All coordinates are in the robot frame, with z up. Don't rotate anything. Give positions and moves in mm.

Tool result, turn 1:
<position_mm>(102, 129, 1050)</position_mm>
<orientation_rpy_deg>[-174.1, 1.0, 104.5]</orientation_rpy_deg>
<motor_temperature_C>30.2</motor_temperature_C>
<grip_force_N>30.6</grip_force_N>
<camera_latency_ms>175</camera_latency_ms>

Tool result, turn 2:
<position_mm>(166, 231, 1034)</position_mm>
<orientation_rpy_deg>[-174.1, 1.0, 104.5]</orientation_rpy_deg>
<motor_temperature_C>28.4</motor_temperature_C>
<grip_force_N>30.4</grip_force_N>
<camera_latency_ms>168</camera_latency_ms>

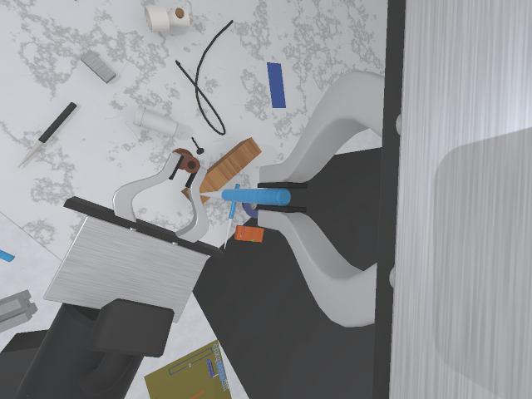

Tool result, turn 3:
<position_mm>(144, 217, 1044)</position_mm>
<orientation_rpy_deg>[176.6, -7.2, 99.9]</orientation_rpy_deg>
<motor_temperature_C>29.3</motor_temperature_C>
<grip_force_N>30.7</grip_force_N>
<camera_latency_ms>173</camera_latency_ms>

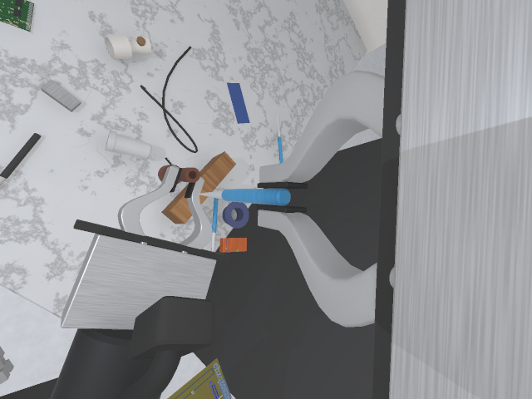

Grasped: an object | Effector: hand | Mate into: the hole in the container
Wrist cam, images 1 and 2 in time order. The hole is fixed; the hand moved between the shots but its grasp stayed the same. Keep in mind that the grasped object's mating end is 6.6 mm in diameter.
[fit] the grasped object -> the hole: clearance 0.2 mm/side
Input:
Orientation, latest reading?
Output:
[176.6, -7.2, 99.9]
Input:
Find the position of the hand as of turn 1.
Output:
(102, 129, 1050)
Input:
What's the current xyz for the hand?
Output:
(144, 217, 1044)
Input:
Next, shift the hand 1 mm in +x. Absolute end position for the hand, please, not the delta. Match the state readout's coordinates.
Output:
(145, 217, 1044)
